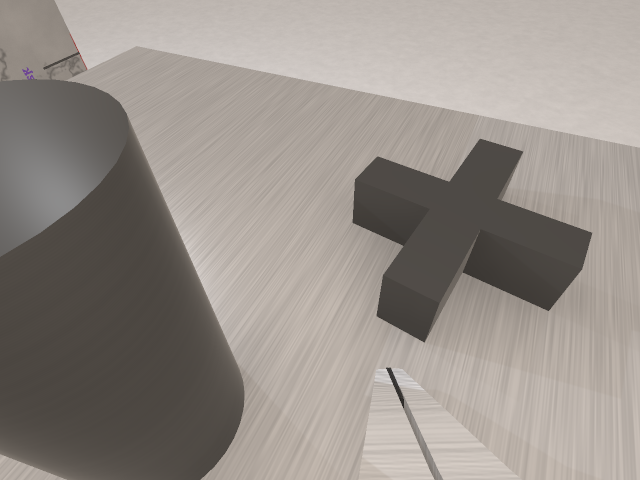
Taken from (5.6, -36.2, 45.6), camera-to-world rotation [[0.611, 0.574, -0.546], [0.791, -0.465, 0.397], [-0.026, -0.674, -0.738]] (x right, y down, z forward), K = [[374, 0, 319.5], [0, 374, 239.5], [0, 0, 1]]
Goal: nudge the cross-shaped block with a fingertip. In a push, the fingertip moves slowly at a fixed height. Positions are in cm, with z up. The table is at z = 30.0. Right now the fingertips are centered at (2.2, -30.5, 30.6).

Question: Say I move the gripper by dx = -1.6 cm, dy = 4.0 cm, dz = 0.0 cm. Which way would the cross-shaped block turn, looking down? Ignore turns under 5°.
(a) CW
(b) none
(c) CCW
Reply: b

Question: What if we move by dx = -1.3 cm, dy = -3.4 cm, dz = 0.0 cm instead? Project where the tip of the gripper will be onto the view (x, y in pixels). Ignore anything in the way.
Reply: (303, 401)
